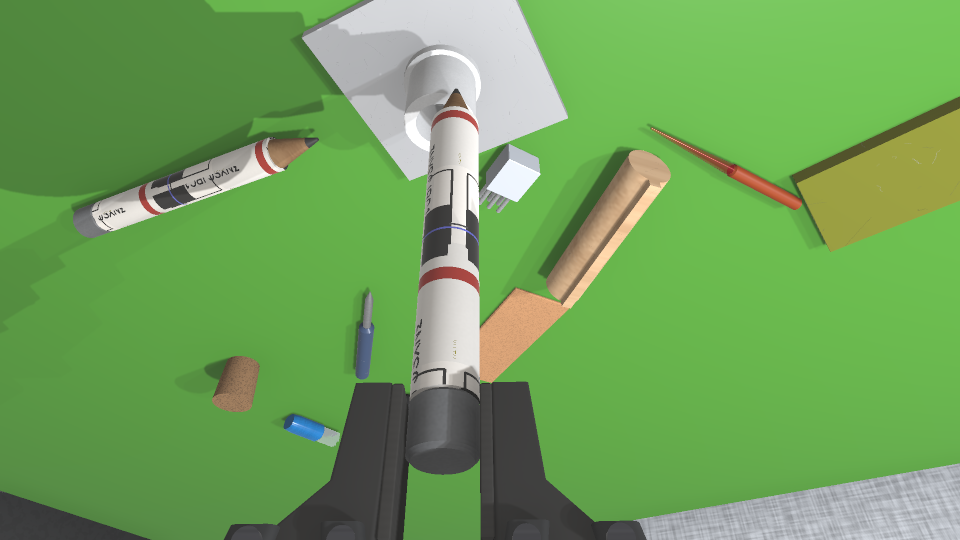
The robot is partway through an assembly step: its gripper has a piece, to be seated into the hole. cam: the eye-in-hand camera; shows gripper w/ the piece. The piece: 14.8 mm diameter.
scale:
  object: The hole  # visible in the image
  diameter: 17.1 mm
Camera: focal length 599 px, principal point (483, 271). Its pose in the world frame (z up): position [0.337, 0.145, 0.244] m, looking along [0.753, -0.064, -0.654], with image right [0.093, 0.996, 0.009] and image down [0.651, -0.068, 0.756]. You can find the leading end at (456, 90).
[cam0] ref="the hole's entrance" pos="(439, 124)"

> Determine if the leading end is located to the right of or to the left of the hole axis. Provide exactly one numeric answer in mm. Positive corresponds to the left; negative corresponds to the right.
-5
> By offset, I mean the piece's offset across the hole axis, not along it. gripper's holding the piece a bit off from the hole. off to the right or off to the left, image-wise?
to the right
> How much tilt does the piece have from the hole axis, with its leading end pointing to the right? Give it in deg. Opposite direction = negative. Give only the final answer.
0
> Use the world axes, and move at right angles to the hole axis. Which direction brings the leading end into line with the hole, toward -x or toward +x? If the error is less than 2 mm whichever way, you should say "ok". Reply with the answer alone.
+x
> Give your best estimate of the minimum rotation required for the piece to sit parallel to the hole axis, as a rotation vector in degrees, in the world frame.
[0, 0, 0]
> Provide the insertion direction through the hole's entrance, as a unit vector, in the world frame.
[0.00, 0.00, -1.00]
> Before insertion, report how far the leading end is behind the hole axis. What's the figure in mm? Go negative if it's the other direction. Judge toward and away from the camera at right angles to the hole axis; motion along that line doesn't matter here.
-15
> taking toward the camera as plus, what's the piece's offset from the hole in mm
+15 mm
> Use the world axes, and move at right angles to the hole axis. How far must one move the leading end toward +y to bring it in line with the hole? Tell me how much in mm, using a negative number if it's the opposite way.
-8
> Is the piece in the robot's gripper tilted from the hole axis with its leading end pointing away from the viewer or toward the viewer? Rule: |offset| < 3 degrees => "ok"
ok
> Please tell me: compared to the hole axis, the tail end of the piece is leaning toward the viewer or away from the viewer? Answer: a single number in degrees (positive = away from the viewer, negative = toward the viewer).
0
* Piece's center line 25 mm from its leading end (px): (454, 135)
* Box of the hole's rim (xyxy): [416, 103, 463, 143]
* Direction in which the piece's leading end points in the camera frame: [-0.01, -0.76, 0.65]
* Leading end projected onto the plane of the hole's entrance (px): (456, 87)
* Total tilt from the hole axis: 0 degrees
